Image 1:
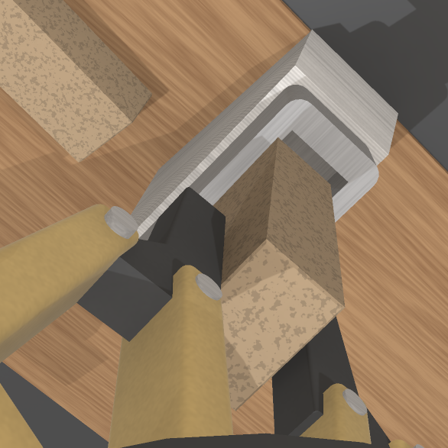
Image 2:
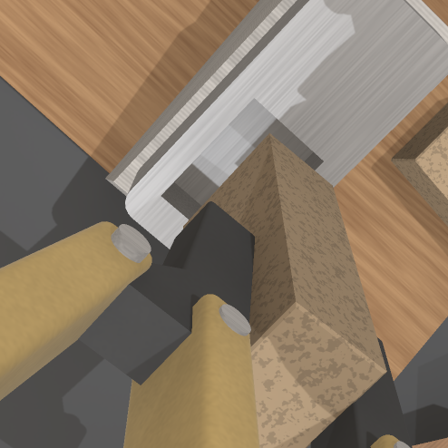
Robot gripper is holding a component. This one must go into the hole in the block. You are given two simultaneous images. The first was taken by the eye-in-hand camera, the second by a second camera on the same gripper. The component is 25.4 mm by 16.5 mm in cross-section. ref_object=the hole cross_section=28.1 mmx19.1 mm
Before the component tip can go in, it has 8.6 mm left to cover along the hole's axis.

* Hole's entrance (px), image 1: x=280, y=196
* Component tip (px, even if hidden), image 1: x=267, y=198
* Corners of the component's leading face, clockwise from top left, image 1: x=278, y=139, x=327, y=184, x=256, y=255, x=207, y=213
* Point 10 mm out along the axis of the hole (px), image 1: x=281, y=211
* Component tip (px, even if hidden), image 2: x=257, y=205
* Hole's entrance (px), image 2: x=242, y=178
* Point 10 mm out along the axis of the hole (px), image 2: x=240, y=195
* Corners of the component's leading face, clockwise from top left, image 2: x=269, y=135, x=329, y=185, x=246, y=270, x=186, y=225
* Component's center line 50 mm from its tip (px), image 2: x=270, y=336
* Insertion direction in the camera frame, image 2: [-0.02, -0.36, 0.93]
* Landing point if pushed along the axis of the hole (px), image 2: x=258, y=190
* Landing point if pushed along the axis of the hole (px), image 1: x=266, y=186
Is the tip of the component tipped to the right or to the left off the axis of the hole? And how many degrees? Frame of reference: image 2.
Left, 4°
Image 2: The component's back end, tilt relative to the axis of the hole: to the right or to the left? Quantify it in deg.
Right, 4°
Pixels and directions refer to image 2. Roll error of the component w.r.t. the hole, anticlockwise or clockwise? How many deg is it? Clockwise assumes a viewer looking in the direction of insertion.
Anticlockwise, 1°
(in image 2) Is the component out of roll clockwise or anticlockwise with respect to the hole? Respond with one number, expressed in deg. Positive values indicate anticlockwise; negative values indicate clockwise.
1
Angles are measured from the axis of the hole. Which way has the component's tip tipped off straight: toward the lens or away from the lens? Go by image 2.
Toward the lens, by 3°.
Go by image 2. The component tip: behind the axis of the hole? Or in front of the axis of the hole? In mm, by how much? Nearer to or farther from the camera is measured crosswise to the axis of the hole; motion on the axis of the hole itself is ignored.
Behind, 2.2 mm
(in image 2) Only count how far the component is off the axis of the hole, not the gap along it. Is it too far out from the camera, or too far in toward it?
Too far out from the camera, 2.2 mm.
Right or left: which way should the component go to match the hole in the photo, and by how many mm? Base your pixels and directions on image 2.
Left, 3.6 mm
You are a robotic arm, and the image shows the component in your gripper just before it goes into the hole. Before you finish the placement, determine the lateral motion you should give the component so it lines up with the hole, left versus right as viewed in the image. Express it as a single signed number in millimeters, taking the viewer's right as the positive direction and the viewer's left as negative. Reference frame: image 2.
-3.6 mm
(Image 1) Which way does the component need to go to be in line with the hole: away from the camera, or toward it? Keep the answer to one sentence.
It needs to go away from the camera.
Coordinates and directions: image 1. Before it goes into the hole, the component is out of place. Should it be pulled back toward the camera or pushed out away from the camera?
Pushed out
